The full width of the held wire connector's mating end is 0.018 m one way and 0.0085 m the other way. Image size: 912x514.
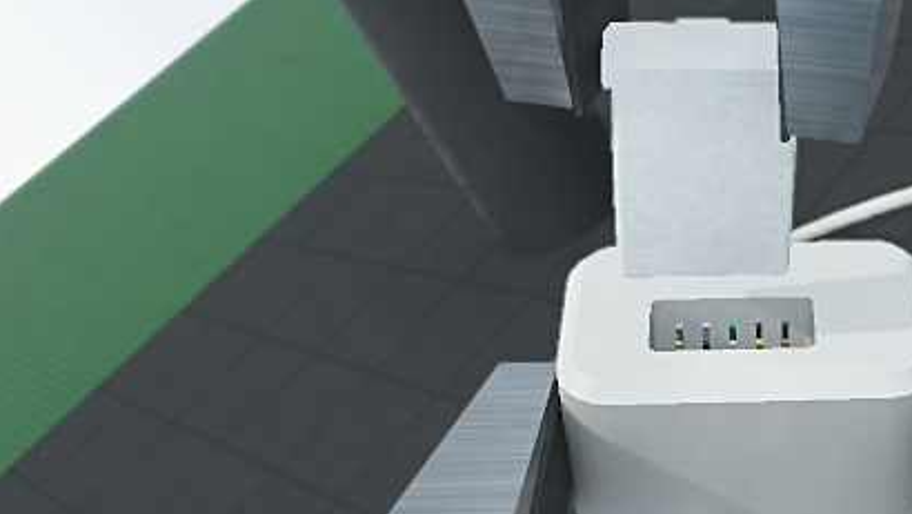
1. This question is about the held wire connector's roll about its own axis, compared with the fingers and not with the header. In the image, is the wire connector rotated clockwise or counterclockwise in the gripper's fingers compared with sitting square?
counterclockwise
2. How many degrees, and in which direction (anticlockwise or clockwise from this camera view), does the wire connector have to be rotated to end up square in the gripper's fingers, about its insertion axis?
19°, clockwise
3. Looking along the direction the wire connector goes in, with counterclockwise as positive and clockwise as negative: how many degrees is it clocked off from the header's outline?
3°
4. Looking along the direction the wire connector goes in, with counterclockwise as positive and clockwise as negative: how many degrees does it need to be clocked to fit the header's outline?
-3°
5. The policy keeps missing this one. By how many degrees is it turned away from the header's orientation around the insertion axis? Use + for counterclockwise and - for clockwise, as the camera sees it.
3°
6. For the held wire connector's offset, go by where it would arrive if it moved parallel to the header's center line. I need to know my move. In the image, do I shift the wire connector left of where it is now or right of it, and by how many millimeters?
Right of it, 2.9 mm
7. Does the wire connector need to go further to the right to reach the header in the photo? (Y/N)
Y
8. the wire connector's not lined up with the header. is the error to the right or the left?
to the left
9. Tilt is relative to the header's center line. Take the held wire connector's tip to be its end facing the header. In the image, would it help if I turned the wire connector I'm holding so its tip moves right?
Yes
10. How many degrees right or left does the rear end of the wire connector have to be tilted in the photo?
3° left.
